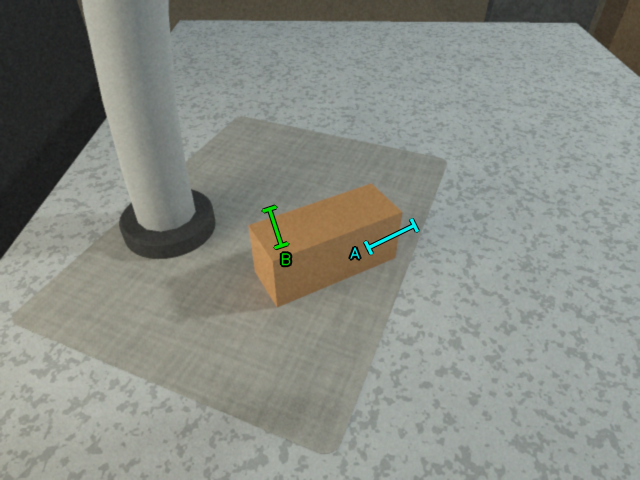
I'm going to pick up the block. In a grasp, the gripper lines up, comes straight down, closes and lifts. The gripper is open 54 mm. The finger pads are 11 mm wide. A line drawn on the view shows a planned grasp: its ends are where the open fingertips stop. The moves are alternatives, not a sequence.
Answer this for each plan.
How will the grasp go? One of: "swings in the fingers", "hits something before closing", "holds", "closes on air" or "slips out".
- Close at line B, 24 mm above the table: hits something before closing
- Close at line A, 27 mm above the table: hits something before closing
